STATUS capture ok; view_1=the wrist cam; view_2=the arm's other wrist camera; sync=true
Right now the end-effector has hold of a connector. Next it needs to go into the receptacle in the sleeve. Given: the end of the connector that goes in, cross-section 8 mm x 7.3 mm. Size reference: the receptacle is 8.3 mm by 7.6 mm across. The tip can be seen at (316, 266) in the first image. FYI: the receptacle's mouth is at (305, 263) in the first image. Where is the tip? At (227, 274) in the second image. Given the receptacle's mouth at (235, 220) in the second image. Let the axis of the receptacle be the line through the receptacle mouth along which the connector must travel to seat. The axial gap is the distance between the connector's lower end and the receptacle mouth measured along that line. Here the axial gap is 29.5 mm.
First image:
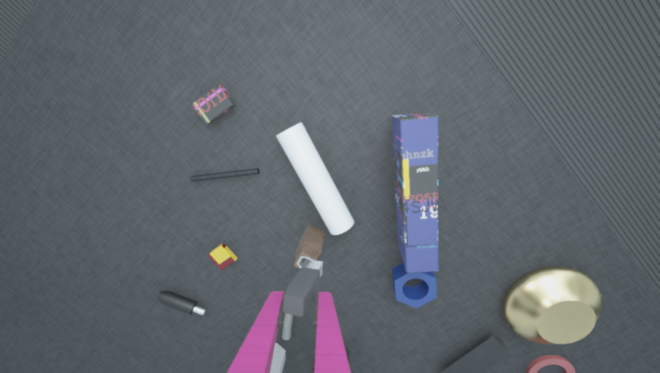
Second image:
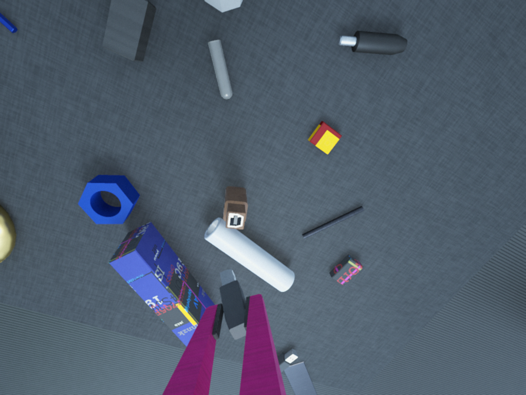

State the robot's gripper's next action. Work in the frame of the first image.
Tilt the connector's tail end 10 degrees to the right and 5 degrees away from the viewer, pivoting on its tip. Turn it 26 degrees clockwise, as seen from its tail end. Shift the connector 7.7 mm to the left and 19.7 mm away from the viewer. Then push it straight in.
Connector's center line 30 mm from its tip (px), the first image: (299, 294)
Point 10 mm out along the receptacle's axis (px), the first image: (302, 271)
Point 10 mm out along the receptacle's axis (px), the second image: (235, 228)
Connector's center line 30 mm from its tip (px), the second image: (237, 315)
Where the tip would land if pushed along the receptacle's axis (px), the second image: (228, 246)
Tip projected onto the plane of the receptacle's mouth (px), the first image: (321, 242)

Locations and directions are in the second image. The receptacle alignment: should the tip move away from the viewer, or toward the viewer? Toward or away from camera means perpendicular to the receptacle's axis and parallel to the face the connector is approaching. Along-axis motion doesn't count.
Toward
